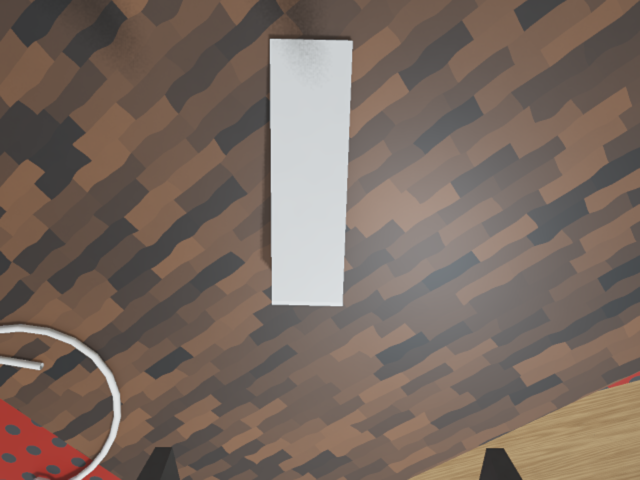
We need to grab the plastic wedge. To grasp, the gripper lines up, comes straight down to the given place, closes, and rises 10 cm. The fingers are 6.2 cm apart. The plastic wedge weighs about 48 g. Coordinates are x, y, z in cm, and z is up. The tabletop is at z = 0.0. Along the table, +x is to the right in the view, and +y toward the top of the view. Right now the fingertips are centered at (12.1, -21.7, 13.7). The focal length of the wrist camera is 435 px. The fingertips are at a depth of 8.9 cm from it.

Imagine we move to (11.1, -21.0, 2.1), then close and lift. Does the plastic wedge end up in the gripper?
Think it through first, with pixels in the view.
Open fingertips: (232, 215) and (374, 215)
Their height above the table: 2.1 cm
Way in: clear.
Between the pads: nothing. They close 0.3 cm short of it.
Answer: No.

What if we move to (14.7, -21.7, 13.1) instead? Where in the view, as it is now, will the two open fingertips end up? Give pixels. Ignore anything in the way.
(302, 443) and (587, 444)

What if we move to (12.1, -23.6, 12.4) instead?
(204, 470) and (452, 471)
